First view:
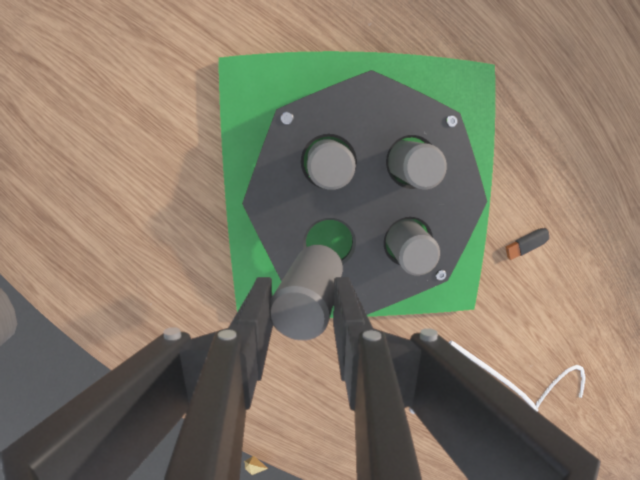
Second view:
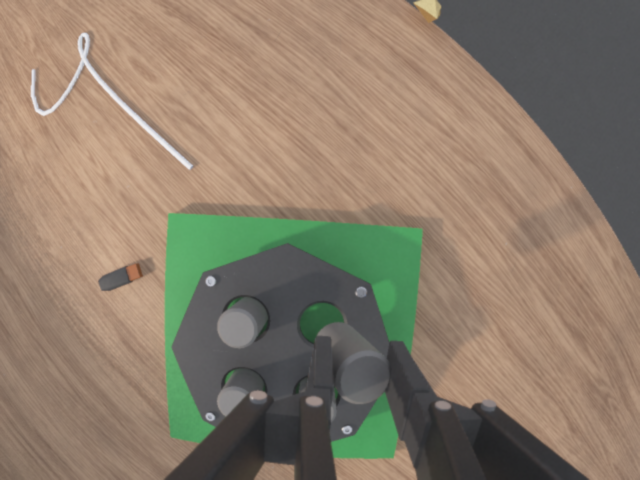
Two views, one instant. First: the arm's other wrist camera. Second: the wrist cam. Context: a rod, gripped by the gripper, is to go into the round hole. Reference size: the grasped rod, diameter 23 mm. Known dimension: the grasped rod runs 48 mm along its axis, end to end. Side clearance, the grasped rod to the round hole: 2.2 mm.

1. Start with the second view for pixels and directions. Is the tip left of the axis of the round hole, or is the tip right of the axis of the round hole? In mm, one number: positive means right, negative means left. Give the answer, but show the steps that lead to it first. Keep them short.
Tip at [336, 343], round hole at [322, 325]
Gap along the axis ≈ 34.7 mm
Pushed straight in, it lands at [333, 326]
Its miss has a component of 11.4 px right
Scale that way ≈ 1.65 px/mm
Offset = 11.4 / 1.65 = 6.9 mm
=> 6.9
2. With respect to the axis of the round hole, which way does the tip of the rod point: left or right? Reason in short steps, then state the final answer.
Tip at [336, 343]
30 mm back along its center line: [352, 363]
If it were straight, that would be at [339, 363]
The difference has a component of 13.1 px right
At about 2.32 px/mm, that's 13.1 / 2.32 = 5.6 mm
Its rear end leans asin(5.6 / 30) = 11° that way, so its tip points left
=> left
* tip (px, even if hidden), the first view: [319, 266]
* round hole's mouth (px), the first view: [329, 243]
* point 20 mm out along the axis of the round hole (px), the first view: [331, 255]
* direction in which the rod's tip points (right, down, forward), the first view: [0.19, -0.32, 0.93]
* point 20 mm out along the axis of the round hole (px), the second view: [322, 334]
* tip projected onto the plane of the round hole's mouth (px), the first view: [317, 243]
